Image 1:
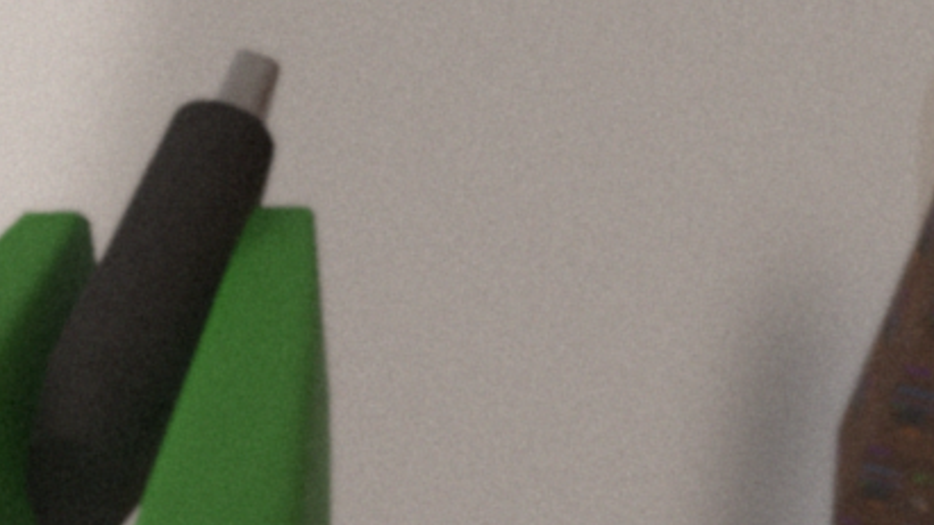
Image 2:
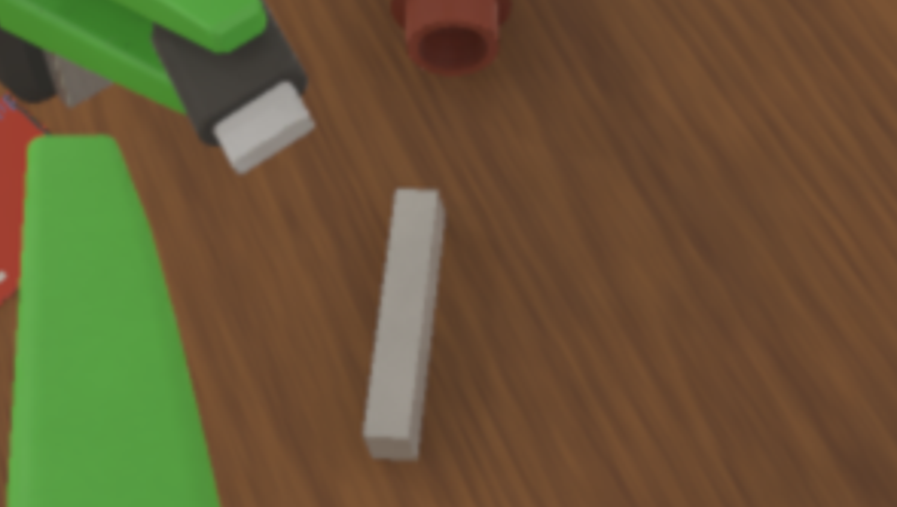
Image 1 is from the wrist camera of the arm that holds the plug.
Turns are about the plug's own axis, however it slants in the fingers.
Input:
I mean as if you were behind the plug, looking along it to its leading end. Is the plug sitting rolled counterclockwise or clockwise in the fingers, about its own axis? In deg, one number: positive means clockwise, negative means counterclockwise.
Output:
16
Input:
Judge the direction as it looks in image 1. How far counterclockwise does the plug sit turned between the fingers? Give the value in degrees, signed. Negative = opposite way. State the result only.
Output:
-16
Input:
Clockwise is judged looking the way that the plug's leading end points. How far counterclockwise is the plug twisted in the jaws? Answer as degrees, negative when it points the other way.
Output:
-16
